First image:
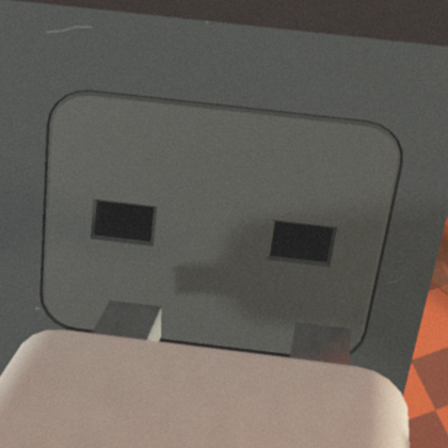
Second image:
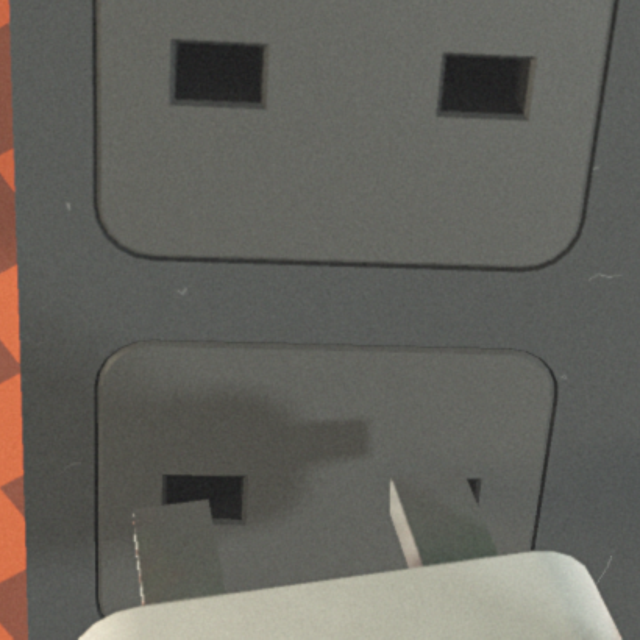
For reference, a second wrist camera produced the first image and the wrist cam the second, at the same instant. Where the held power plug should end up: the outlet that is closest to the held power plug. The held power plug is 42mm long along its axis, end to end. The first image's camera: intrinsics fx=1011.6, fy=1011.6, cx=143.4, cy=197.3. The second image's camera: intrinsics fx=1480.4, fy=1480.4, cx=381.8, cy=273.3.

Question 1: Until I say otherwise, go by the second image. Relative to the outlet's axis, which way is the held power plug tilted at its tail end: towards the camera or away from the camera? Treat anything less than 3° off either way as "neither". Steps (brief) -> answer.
If it were straight, the held power plug would be seen about 35° from end-on
It's seen about 40° from end-on
Its tail end leans 40 - 35 = 5° away from the camera, so its leading end points towards the camera
Final answer: away

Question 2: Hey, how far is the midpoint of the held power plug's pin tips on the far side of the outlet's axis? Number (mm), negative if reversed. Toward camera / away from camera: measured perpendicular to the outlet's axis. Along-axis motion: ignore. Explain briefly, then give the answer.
The second image: leading end at [299, 502], outlet at [322, 501]
The first image: leading end at [227, 327], outlet at [211, 233]
Let g be the gap along the axis, d the offset away from the second image's camera, and s the offset to the right in the second image
s ≈ -2.0 mm
In the second image it looks -0.1 mm out along the axis: 0.58 g + 0.82 d + 0.01 s = -0.1
In the first image it looks 10.9 mm out along the axis: 0.47 g - 0.88 d + 0.08 s = 10.9
Solving: g = 10.0 mm, d = -7.2 mm
Final answer: -7.2

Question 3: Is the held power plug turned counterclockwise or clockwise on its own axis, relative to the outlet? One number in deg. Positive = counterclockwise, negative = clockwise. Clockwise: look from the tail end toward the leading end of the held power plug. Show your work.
Across its leading end, its midline runs from [133, 524] to [459, 481]
Matched to the outlet, that would run from [133, 513] to [458, 491]
So it's rolled about 4° counterclockwise
Final answer: 4

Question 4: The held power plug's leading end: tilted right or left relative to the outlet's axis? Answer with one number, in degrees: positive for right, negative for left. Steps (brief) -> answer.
Leading end at [299, 502]
10 mm back along its center line: [321, 581]
If it were straight, that would be at [305, 575]
The difference has a component of 14.7 px right
At about 12.52 px/mm, that's 14.7 / 12.52 = 1.2 mm
Its tail end leans asin(1.2 / 10) = 7° that way, so its leading end points left
Final answer: -7

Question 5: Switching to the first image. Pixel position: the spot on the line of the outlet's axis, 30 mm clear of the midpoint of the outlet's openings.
[200, 379]

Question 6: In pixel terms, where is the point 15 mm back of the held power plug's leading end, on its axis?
[207, 396]

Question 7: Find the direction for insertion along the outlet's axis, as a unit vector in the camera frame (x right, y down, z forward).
[0.10, -0.44, 0.89]

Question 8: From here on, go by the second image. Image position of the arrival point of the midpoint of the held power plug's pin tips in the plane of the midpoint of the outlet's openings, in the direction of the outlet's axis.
[294, 439]

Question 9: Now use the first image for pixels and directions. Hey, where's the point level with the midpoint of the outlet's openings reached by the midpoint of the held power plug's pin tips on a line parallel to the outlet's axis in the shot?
[229, 283]

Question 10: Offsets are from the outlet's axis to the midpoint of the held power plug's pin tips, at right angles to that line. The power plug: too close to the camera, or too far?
Too far

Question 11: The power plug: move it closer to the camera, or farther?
Closer

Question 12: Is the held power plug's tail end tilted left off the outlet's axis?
yes

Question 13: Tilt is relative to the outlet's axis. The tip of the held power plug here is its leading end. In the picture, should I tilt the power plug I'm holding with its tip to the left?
Yes
